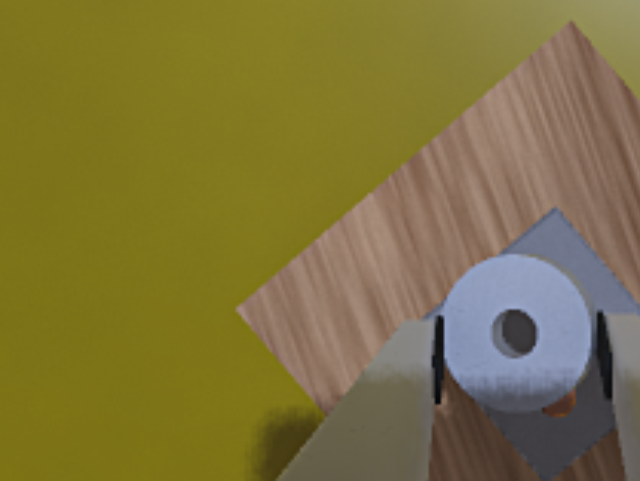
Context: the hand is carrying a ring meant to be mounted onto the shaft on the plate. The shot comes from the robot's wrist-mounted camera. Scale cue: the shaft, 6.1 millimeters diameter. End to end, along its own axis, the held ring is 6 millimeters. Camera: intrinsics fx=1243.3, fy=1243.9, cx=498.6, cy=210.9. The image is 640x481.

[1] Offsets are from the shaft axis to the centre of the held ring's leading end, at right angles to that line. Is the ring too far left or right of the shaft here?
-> left

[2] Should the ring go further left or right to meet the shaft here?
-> right

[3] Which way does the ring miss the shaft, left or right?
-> left

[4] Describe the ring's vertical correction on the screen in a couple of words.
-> Move it down

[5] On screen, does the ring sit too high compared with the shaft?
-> Yes

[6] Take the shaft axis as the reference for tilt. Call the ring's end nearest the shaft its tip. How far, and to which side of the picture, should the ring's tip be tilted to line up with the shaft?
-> 13° to the left

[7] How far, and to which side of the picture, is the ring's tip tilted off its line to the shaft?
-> 13° to the right

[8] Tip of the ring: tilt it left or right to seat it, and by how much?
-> Left by 13°
